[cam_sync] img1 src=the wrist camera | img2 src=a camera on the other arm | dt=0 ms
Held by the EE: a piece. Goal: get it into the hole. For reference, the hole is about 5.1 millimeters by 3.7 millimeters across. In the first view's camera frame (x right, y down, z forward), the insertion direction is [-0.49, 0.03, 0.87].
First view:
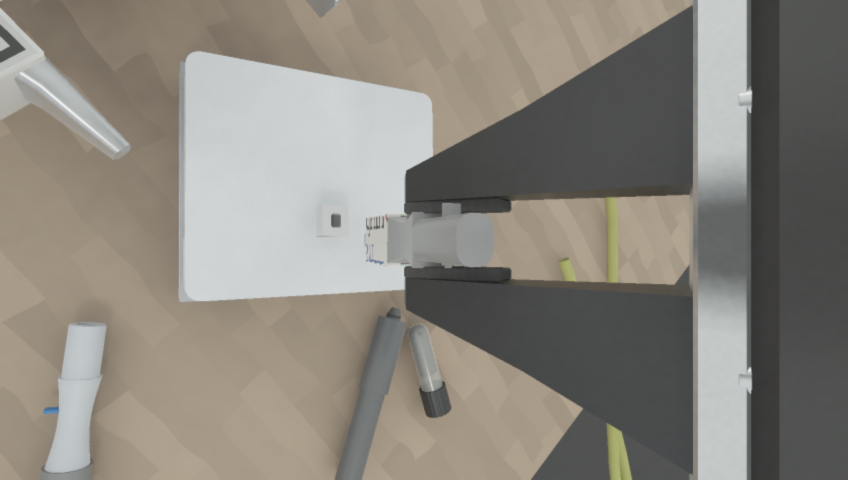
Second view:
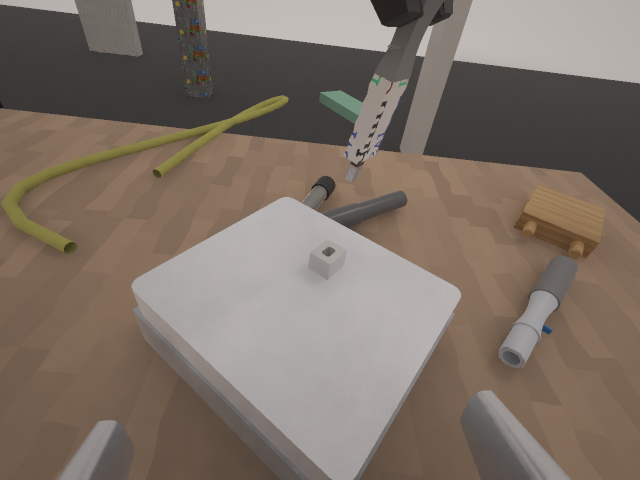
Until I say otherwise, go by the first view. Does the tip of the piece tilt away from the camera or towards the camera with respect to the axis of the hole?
away
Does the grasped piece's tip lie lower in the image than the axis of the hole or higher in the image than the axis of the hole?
lower
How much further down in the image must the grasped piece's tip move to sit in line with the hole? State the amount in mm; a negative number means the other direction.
-7.9
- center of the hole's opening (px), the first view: (336, 220)
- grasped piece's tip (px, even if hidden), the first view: (368, 239)
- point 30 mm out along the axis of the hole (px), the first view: (368, 213)
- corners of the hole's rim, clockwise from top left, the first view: (331, 213), (341, 213), (341, 227), (331, 227)
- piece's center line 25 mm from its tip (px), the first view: (389, 239)
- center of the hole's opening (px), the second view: (328, 251)
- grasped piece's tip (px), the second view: (350, 178)
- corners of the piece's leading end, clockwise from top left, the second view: (344, 178), (350, 175), (356, 179), (350, 182)
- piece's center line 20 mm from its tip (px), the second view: (372, 125)
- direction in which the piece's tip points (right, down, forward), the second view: [-0.26, 0.68, 0.69]
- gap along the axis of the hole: 28.0 mm
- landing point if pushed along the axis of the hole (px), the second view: (339, 240)
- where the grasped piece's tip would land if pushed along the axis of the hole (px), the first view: (338, 242)
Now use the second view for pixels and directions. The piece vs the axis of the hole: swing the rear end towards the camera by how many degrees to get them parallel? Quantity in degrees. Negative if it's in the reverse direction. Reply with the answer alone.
-4
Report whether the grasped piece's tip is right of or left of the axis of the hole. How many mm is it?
3.3 mm right
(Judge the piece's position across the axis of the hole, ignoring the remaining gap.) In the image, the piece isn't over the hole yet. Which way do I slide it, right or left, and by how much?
Left, 3.3 mm
